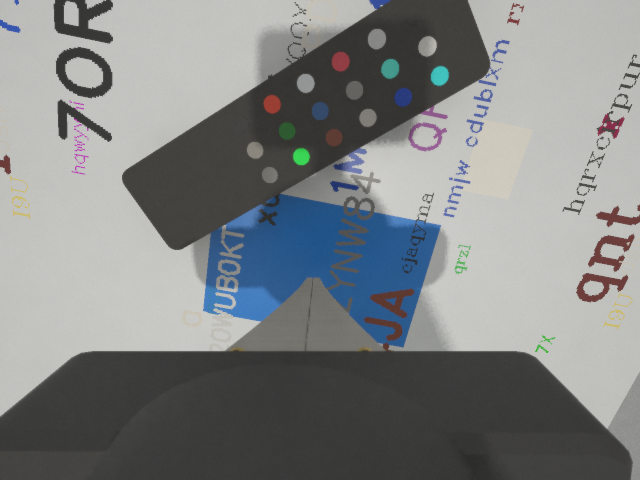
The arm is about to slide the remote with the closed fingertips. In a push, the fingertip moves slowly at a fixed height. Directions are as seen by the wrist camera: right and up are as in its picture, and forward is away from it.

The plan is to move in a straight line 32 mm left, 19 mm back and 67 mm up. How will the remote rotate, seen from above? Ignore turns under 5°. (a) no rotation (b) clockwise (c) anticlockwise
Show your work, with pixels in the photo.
The push goes from (313, 282) to (240, 136).
In the photo, it goes mostly up.
The center of mass is at (297, 127).
The push's line passes left of the center of mass.
Pushing up, left of the center of mass, turns it clockwise.
Answer: b

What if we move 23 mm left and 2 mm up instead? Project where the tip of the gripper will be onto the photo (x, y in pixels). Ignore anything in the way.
(268, 277)

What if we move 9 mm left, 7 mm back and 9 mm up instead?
(294, 265)

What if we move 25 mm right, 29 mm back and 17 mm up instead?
(373, 249)
